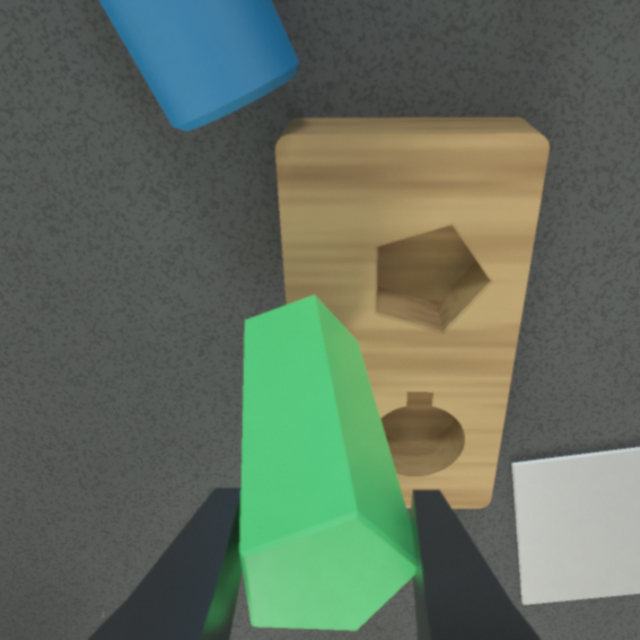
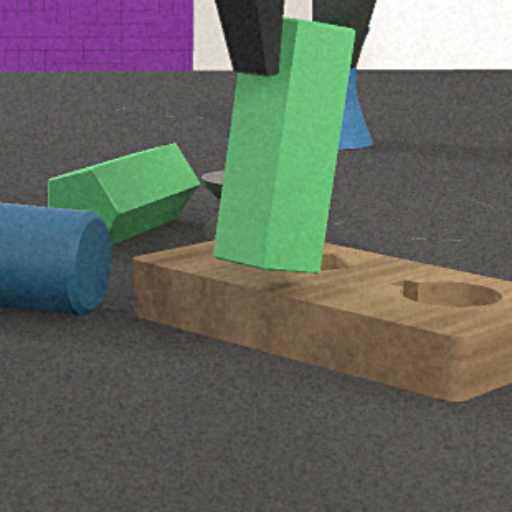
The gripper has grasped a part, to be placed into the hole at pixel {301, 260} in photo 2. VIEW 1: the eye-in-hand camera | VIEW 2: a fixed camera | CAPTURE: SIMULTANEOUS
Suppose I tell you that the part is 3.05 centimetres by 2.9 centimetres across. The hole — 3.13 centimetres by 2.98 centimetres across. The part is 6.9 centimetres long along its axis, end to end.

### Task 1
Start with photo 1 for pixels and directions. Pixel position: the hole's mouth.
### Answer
(427, 281)
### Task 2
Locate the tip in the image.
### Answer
(297, 345)
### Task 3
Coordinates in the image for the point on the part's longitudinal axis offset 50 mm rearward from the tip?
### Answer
(316, 492)
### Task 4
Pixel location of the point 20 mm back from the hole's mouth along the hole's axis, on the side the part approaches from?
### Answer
(437, 321)
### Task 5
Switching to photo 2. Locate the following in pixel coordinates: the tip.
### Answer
(267, 264)
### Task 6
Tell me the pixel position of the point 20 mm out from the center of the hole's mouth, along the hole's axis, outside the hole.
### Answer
(304, 196)
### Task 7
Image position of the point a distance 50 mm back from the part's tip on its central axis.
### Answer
(292, 88)
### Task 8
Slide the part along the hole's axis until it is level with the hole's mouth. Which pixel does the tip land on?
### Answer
(266, 287)
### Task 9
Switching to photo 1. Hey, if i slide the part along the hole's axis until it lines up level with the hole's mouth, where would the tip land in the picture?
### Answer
(300, 331)
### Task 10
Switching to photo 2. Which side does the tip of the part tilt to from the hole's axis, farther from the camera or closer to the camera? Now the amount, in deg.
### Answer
Closer, 7 degrees
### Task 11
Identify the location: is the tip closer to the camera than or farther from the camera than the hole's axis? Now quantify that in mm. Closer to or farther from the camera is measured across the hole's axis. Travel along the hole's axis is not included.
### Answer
Closer, 36.1 mm
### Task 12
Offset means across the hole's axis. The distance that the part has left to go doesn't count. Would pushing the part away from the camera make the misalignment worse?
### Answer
No
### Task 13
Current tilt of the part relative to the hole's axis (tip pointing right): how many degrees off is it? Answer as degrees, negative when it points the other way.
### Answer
-6
